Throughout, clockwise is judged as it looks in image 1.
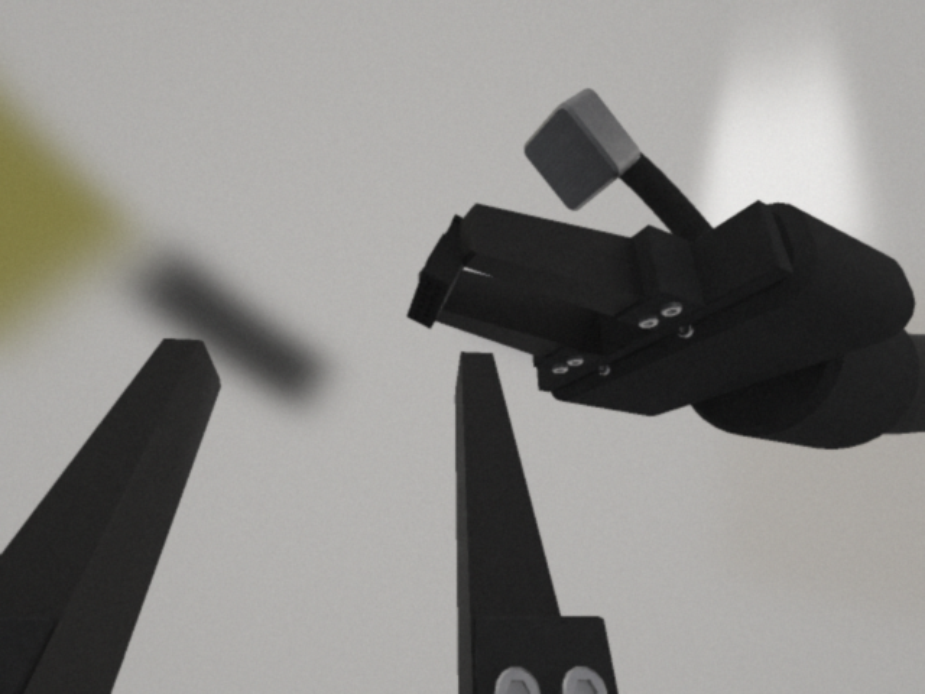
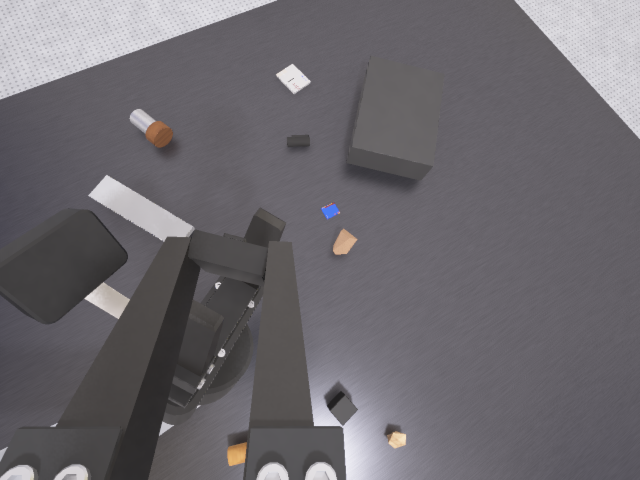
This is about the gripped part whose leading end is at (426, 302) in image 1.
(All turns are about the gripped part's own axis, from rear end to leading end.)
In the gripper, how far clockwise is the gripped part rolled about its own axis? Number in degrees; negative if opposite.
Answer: -12
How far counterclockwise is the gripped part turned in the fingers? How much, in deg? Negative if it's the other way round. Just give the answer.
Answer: 12
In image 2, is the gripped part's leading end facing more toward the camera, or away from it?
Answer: away
